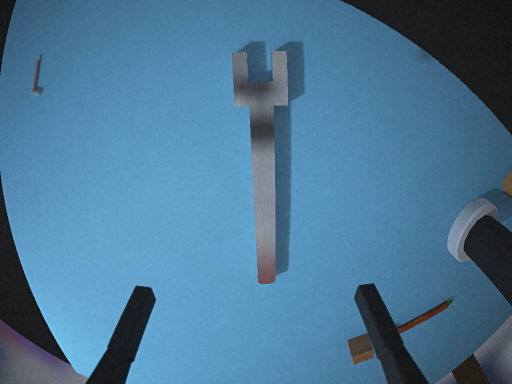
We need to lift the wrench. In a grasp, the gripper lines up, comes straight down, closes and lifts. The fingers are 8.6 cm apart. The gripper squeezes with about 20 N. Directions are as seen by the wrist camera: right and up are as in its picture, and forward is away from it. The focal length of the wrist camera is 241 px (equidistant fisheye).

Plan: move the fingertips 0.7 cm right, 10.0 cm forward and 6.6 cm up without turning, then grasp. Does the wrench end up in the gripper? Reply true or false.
true

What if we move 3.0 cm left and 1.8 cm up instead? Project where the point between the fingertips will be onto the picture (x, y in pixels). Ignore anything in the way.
(180, 253)

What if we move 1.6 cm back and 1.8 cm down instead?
(254, 356)
